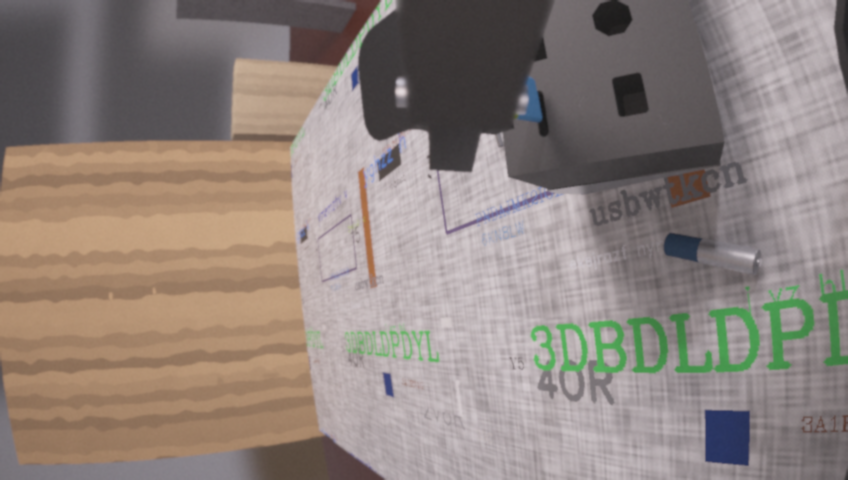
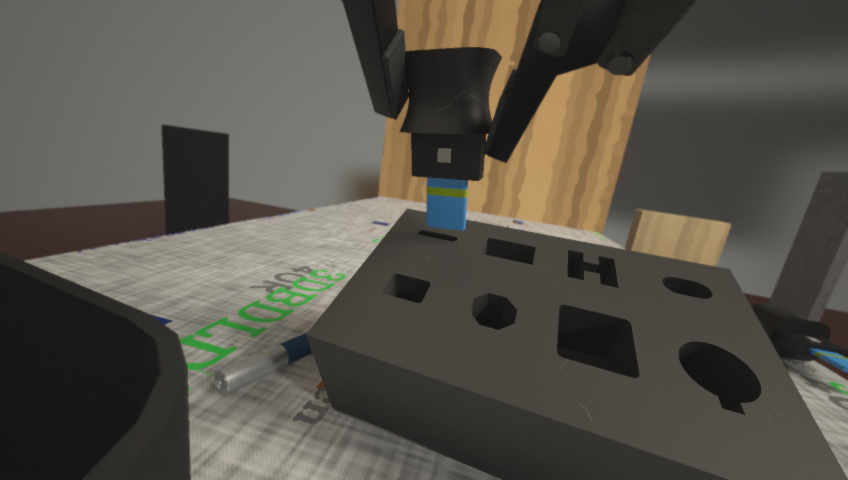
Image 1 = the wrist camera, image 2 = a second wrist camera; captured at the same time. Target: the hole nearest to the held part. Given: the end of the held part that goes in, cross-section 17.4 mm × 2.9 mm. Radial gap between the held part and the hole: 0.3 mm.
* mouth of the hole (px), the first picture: x=541, y=113
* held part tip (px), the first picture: x=535, y=100
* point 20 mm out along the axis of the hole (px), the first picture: x=520, y=98
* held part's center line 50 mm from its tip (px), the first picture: x=432, y=79
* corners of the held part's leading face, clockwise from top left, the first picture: x=528, y=80, x=534, y=78, x=542, y=120, x=536, y=122
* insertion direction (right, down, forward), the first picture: [0.58, 0.00, 0.82]
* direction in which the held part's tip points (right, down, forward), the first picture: [0.76, -0.10, 0.64]
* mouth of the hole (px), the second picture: x=437, y=235
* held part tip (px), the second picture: x=445, y=227
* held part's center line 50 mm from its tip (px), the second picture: x=449, y=101
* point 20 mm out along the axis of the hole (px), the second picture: x=437, y=195
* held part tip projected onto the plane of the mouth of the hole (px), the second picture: x=445, y=237
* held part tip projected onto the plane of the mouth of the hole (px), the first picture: x=540, y=104

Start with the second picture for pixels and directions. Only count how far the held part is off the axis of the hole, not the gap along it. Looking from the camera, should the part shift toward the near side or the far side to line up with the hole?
Far side

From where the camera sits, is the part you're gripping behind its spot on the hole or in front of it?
In front

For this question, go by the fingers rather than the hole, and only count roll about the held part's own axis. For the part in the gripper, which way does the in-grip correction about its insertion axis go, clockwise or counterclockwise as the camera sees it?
counterclockwise

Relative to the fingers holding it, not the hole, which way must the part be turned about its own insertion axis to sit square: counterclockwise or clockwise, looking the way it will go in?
Counterclockwise

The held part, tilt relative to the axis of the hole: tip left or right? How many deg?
0 degrees

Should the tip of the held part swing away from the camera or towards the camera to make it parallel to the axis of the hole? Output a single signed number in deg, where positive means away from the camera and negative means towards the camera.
16

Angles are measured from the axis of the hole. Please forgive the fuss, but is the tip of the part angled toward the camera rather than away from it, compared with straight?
Yes
